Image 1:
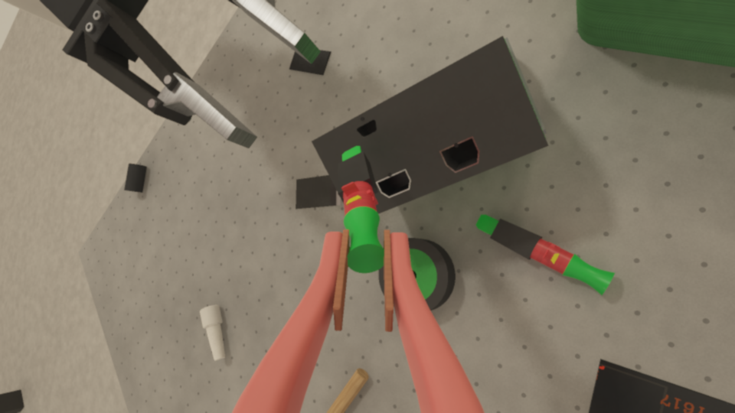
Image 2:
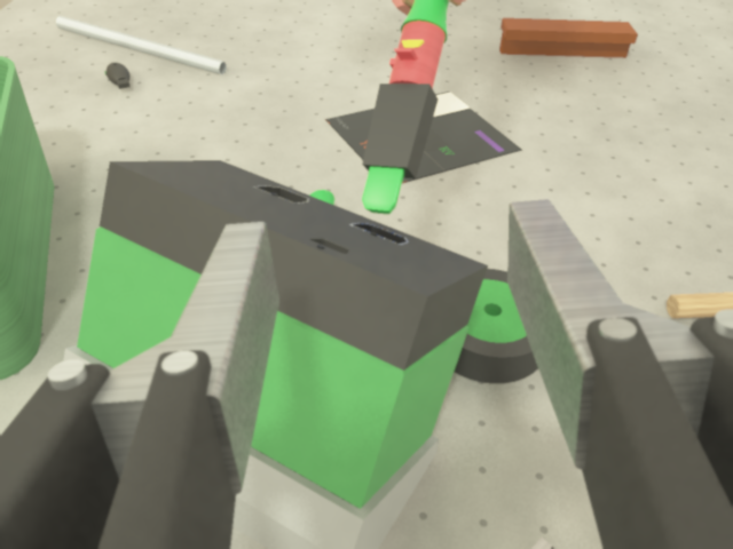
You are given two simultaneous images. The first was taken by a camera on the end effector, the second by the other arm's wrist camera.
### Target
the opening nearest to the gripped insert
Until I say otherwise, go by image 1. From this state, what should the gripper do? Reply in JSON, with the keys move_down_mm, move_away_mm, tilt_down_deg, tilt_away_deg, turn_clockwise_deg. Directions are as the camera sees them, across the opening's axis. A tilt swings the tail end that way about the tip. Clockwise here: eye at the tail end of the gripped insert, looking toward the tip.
{"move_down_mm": -6.8, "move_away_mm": -7.6, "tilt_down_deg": -26, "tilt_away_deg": 15, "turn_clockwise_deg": -4}
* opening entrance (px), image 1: (367, 129)
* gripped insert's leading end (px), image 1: (352, 151)
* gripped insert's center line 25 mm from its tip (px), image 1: (356, 178)
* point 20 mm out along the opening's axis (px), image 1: (353, 135)
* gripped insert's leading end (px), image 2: (378, 211)
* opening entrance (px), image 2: (331, 245)
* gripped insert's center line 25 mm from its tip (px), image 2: (399, 128)
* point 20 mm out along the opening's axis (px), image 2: (350, 173)
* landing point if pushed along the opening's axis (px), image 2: (367, 252)
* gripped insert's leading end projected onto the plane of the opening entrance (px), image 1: (360, 147)
